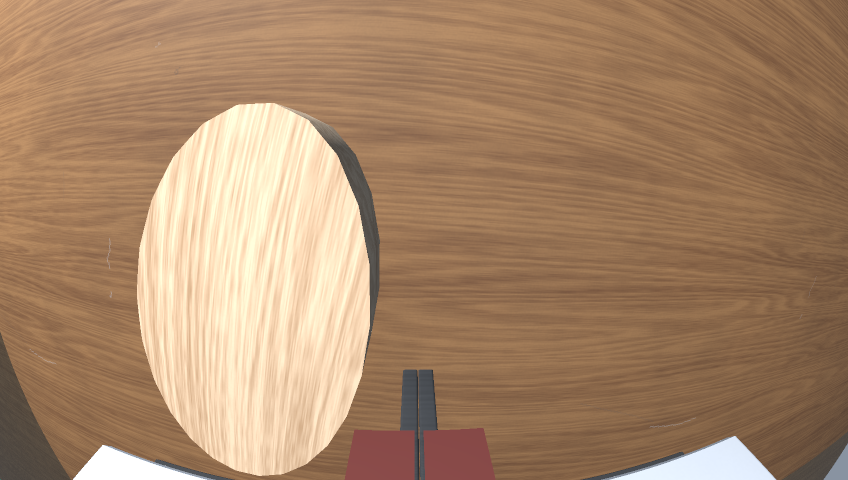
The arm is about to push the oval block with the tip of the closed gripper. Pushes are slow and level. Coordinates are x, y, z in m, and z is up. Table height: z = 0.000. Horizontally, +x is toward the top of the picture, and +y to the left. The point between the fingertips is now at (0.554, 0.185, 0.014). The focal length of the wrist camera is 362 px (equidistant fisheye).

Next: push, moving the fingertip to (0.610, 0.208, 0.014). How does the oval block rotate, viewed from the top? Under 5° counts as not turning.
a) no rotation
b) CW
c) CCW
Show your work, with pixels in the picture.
The push goes from (418, 380) to (333, 205).
In the picture, it goes mostly up.
The center of mass is at (252, 317).
The push's line passes right of the center of mass.
Pushing up, right of the center of mass, turns it counterclockwise.
Answer: c

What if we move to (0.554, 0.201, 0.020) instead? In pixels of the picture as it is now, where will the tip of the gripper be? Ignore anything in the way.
(367, 392)

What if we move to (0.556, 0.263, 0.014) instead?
(201, 360)
